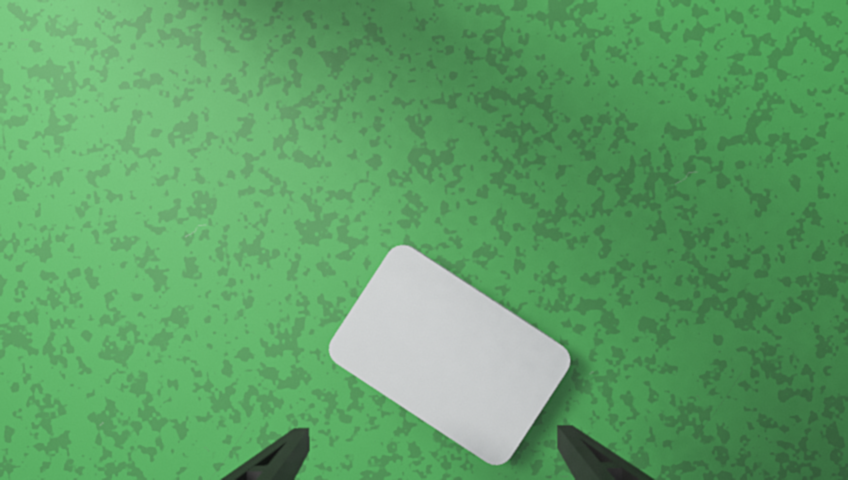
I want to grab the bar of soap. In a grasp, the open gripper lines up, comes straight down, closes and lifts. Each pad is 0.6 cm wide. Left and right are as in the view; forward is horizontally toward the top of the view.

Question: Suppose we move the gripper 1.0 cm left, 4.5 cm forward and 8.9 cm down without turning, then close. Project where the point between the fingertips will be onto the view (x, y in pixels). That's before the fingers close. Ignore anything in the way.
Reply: (409, 257)

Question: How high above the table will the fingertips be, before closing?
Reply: 1.1 cm

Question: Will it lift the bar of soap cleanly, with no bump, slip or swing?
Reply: No
